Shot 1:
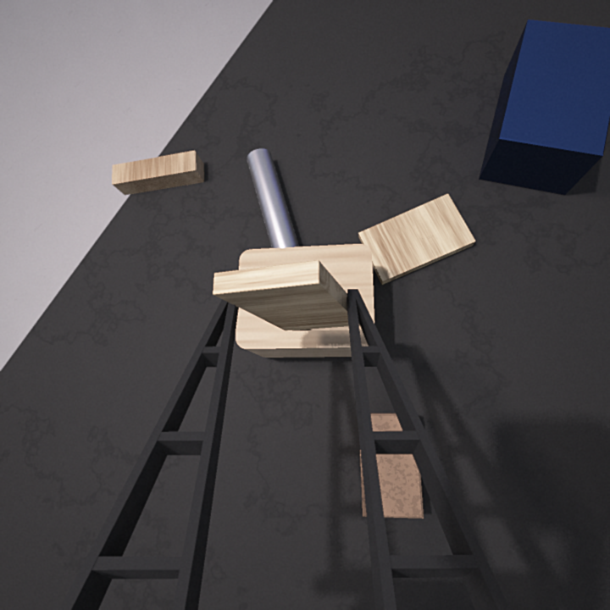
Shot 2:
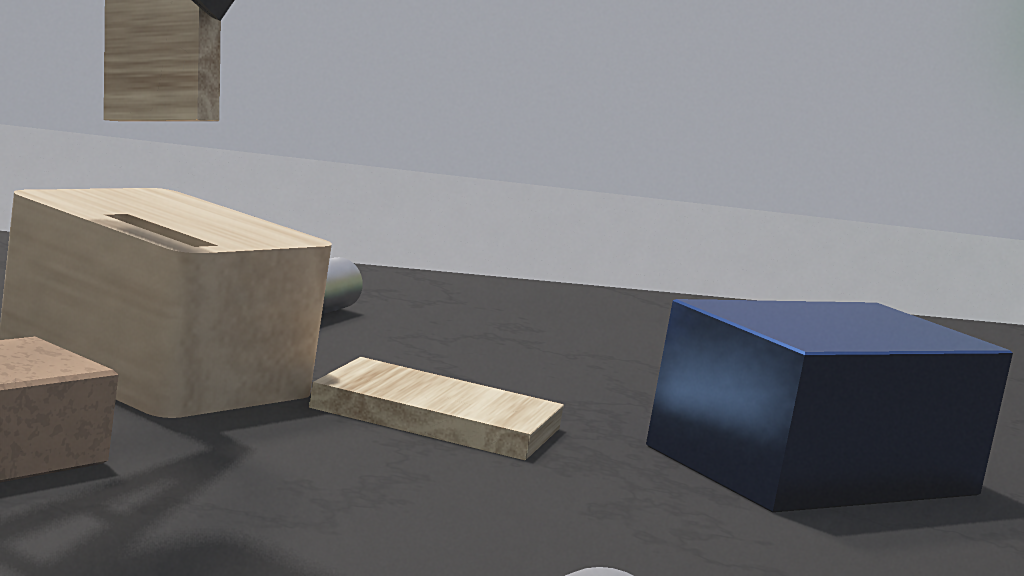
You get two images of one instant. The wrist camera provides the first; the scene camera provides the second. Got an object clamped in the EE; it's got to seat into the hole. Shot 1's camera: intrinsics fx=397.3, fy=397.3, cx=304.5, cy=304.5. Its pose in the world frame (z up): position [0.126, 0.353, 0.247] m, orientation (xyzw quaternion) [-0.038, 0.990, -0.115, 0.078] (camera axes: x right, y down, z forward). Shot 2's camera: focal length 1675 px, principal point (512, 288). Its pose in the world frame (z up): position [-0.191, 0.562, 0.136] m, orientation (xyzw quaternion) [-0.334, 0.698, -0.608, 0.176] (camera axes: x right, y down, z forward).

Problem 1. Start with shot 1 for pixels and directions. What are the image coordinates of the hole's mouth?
(327, 322)
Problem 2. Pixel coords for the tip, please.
(322, 320)
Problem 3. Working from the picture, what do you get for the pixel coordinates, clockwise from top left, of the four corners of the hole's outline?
(292, 315), (362, 314), (362, 329), (292, 330)
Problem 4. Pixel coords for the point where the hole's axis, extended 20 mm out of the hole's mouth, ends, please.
(322, 314)
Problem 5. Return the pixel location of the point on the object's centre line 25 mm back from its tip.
(302, 306)
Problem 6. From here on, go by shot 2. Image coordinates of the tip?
(160, 120)
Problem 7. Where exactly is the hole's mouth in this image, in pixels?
(160, 229)
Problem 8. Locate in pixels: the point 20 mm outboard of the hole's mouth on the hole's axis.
(169, 150)
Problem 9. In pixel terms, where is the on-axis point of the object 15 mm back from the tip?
(161, 58)
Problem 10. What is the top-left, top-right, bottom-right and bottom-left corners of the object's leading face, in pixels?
(103, 120), (197, 120), (219, 121), (125, 121)
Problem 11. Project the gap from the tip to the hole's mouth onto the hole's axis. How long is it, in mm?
27.4 mm
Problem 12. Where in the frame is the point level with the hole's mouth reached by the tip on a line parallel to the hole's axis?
(147, 230)
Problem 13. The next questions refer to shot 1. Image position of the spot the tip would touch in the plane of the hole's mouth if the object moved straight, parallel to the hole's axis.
(327, 331)
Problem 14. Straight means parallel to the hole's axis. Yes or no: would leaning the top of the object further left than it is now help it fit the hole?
no
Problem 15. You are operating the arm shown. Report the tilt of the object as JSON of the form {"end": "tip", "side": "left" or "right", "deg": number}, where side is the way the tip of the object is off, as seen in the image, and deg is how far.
{"end": "tip", "side": "right", "deg": 11}
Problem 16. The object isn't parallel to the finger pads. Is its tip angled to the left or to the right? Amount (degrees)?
20 deg right
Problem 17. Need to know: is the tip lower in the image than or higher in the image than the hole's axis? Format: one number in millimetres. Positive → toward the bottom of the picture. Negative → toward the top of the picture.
4.4
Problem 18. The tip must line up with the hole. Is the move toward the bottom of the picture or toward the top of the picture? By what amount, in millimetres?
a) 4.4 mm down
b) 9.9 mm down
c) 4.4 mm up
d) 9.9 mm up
c
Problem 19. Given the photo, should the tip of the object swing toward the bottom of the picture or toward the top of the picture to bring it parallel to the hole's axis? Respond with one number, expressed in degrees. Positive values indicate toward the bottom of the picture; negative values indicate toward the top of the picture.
-2
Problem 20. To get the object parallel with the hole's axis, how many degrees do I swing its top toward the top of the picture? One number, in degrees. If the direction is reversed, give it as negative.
-2
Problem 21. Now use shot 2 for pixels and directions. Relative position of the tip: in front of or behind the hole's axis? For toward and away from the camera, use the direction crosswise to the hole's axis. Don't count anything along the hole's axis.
In front
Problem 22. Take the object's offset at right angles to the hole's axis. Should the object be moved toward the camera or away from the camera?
away from the camera
